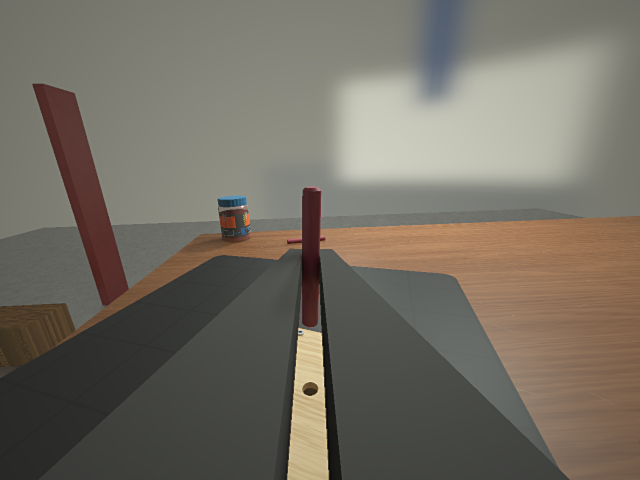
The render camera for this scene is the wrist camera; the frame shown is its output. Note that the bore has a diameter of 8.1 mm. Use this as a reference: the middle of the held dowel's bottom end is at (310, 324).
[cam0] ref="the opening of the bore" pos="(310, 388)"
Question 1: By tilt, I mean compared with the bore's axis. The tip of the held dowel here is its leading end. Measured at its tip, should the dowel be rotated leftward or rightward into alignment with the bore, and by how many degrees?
Rightward, 2°
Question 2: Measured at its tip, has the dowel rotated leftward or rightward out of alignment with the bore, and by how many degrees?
Leftward, 2°
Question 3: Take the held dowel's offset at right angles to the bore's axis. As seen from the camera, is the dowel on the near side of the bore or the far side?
far
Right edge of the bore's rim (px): (318, 388)
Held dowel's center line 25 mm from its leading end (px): (310, 274)
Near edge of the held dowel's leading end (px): (310, 327)
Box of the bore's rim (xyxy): [302, 382, 318, 395]
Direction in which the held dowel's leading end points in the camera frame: [-0.01, 0.95, 0.31]
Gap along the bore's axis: 0.036 m
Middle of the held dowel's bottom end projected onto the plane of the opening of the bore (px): (312, 385)
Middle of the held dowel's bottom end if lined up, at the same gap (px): (307, 326)
